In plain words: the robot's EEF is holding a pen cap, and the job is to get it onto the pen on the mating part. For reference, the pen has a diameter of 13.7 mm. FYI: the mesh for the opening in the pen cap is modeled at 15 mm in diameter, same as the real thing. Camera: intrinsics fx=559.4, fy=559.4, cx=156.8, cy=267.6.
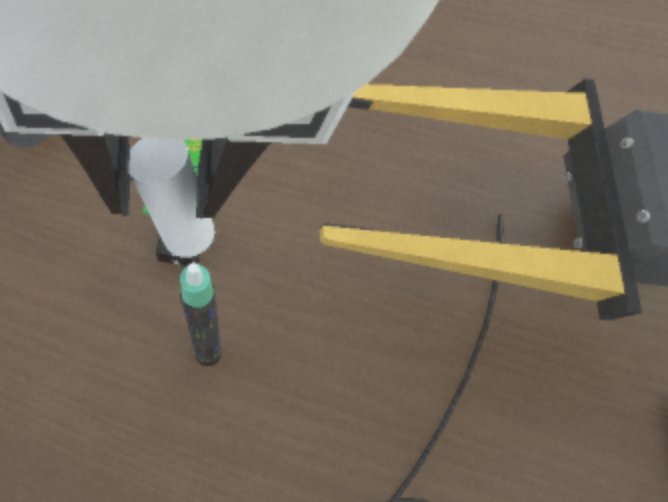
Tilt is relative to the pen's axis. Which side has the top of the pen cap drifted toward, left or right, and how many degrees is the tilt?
Left, 7°
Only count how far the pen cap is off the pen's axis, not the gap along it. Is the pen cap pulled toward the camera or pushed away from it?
pushed
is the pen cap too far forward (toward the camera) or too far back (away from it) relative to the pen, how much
too far back, 3.2 mm
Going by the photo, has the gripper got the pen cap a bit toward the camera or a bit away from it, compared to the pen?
A bit away from the camera, 3.2 mm.
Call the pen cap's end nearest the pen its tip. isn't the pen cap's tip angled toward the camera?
yes
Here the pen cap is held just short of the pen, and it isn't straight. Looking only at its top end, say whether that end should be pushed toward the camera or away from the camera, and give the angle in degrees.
Toward the camera, 6°
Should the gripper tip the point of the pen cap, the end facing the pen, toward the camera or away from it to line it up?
Away from it
